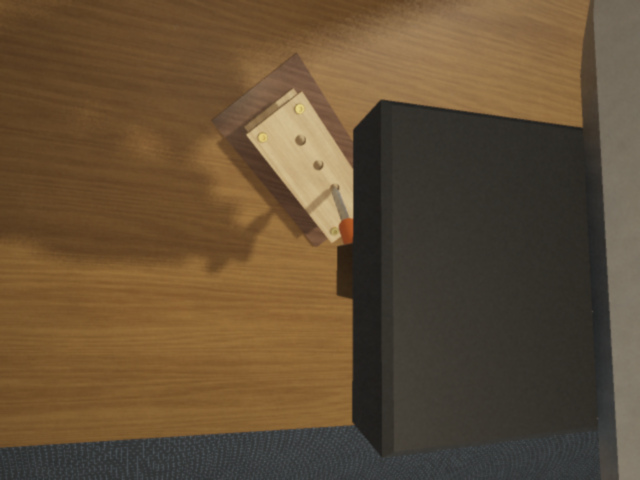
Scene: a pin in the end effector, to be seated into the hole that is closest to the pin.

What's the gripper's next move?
Tilt the pin's back end 5° right and 11° toward the top of the picture, pivoting on its leading end. Shift the pin 1 mm right and 1 mm toward the bottom of the picture. Then push it straight in.
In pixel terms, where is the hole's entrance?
[334, 188]
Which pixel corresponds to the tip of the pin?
[333, 187]
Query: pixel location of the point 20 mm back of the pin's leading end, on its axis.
[340, 206]
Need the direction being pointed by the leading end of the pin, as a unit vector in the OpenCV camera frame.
[-0.14, -0.59, 0.80]
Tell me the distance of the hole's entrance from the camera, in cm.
19.8 cm
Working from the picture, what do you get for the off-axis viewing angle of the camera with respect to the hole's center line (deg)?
23°
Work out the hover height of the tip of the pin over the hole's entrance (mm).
0 mm
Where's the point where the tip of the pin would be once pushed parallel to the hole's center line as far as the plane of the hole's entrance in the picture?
[333, 187]
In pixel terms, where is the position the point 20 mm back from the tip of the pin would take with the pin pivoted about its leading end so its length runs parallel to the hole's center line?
[344, 199]
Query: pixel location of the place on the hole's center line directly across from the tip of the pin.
[334, 188]
